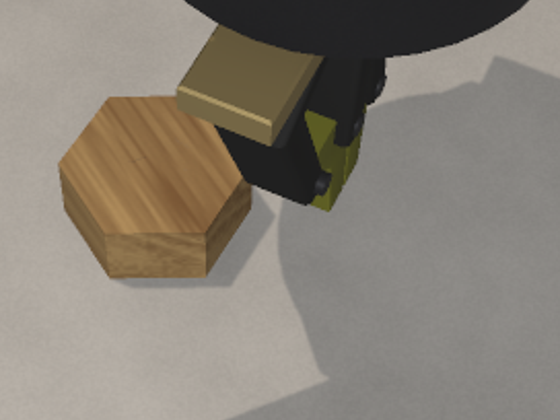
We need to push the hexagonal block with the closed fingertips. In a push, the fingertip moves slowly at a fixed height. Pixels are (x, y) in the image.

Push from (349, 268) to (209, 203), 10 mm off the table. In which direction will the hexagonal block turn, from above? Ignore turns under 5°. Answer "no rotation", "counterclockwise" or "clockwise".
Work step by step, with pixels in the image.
In the image, it goes mostly left.
The center of mass is at (156, 186). Projected to the push's height, it's at (156, 179).
The push's line passes through the center of mass.
Pushing left, through the center of mass, slides it with almost no turn.
Answer: no rotation
